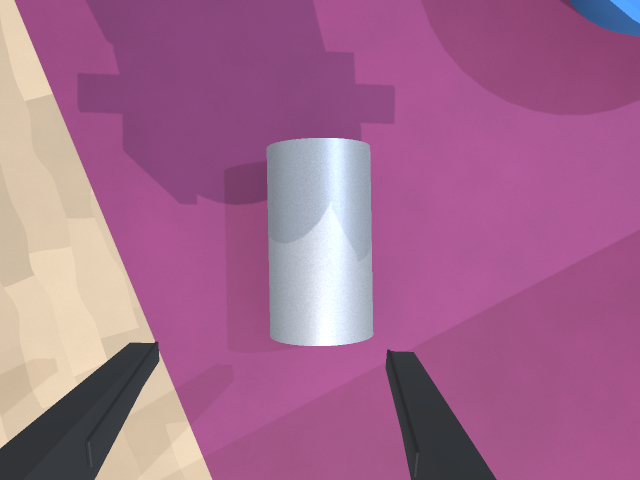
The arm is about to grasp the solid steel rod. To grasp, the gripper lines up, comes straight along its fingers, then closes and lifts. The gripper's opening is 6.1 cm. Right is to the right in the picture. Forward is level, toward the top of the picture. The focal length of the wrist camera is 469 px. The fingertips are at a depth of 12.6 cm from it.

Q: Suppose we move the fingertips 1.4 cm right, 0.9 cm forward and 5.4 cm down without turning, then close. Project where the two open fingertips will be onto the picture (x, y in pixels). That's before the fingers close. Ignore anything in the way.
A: [241, 292] and [400, 298]

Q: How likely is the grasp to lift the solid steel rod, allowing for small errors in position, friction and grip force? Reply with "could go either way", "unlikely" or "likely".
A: could go either way

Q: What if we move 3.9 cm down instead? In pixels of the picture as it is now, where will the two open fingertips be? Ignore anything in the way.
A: [196, 323] and [369, 329]

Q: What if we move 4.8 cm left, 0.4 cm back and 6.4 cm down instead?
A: [93, 322] and [244, 327]
